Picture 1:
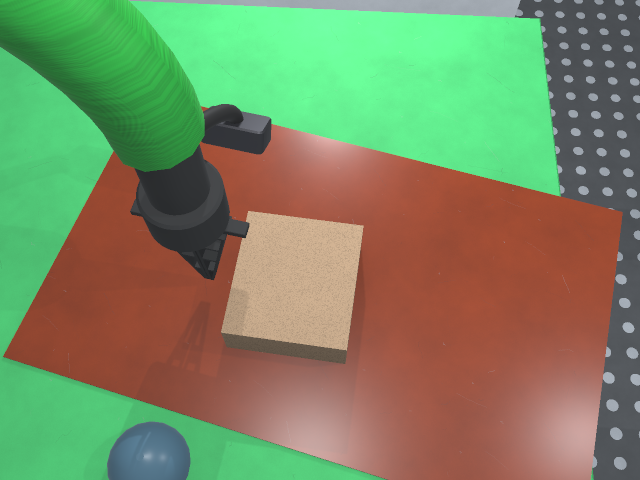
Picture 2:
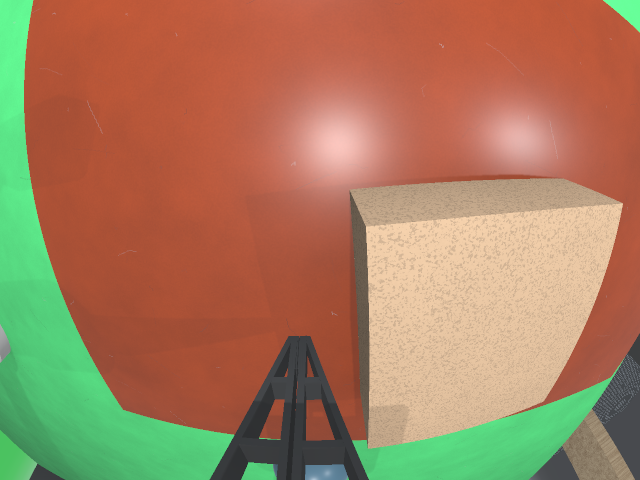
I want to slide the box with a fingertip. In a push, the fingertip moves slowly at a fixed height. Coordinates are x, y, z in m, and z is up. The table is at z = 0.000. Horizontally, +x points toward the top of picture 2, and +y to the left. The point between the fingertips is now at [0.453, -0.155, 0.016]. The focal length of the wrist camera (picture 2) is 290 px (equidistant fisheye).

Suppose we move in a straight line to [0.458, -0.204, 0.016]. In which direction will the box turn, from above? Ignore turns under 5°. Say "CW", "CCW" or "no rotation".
no rotation

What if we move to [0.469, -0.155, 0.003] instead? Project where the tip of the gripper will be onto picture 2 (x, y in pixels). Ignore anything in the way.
[299, 297]

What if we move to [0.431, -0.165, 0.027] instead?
[323, 393]

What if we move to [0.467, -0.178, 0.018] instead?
[353, 321]

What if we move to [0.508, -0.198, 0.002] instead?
[403, 213]

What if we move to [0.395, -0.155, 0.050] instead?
[303, 466]
